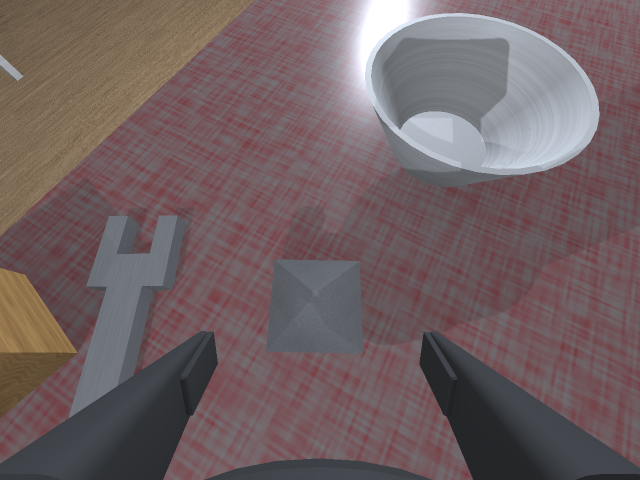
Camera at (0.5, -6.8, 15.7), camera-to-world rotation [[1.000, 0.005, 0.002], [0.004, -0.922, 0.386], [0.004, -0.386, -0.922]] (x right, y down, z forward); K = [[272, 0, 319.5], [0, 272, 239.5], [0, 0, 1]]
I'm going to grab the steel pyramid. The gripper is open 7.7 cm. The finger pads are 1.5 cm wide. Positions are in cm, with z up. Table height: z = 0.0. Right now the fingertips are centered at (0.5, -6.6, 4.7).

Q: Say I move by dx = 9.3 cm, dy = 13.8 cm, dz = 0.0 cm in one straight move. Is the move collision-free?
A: No.
